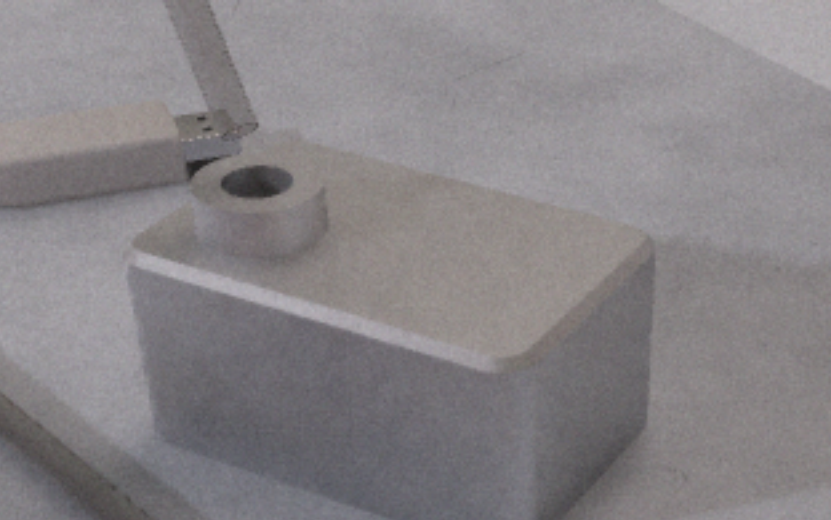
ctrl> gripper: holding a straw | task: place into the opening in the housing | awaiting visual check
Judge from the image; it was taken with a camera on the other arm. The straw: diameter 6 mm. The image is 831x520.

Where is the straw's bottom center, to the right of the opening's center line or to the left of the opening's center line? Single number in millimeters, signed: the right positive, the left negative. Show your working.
Bottom at (239, 131), opening at (257, 181)
Gap along the axis ≈ 6.4 mm
Pushed straight in, it lands at (245, 173)
Its miss has a component of 11.2 px to the left
Scale that way ≈ 6.77 px/mm
Offset = 11.2 / 6.77 = 1.7 mm
Answer: -1.7
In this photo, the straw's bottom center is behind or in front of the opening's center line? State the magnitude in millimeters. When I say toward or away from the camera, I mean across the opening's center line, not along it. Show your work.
Bottom at (239, 131), opening at (257, 181)
Gap along the axis ≈ 6.4 mm
Pushed straight in, it lands at (245, 173)
Its miss has a component of 9.3 px away from the viewer
Scale that way ≈ 3.0 px/mm
Offset = 9.3 / 3.0 = 3.1 mm
Answer: 3.1 mm behind
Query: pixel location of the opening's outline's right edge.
(293, 179)
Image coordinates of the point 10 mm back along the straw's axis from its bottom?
(211, 63)
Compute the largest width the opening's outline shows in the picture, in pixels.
74
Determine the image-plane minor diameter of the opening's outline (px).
33
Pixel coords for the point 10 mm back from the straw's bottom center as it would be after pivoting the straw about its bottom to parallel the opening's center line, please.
(231, 63)
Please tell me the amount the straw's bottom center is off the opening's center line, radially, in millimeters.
3.5
